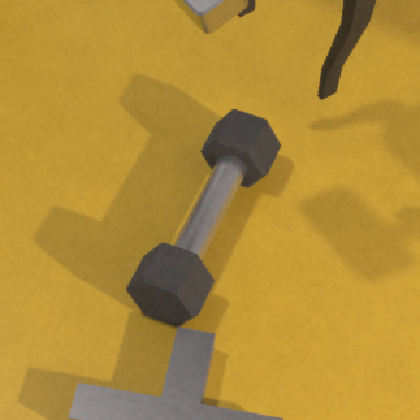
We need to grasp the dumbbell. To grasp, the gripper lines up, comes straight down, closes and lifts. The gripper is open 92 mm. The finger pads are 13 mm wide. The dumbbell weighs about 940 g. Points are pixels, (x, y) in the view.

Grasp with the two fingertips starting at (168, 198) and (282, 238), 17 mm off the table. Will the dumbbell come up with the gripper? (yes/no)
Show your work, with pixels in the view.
Way in: clear.
The fingers overlap it by 19 mm from their tips.
Width at the pads: 23 mm
Once gripped, the pads press on it head-on.
Weight: about 940 g
Center of mass: (207, 213), 6 mm horizontally from the middle of where it's gripped
The pads can hold that.
Answer: yes
